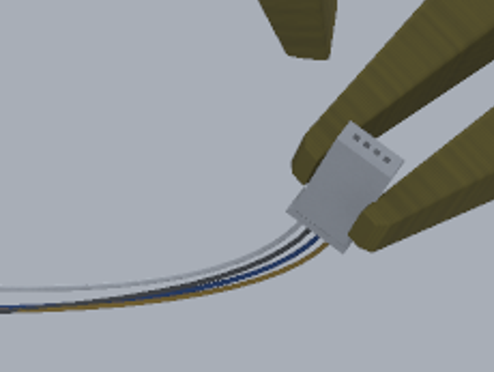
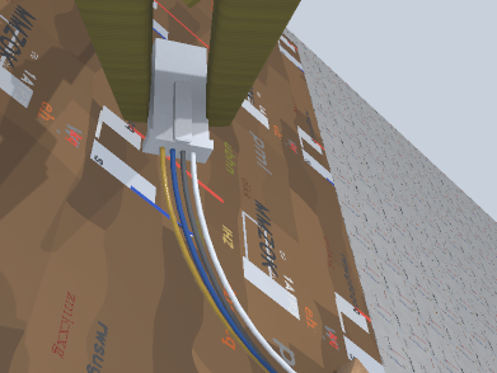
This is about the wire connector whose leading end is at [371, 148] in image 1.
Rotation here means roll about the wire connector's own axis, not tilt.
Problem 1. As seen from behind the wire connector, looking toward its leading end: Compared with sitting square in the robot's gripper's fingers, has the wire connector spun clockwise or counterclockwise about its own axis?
clockwise
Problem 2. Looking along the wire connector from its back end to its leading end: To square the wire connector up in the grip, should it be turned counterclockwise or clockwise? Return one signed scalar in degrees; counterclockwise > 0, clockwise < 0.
+14.8
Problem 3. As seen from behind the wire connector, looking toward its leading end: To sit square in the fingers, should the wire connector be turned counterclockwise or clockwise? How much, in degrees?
counterclockwise, 14.8°
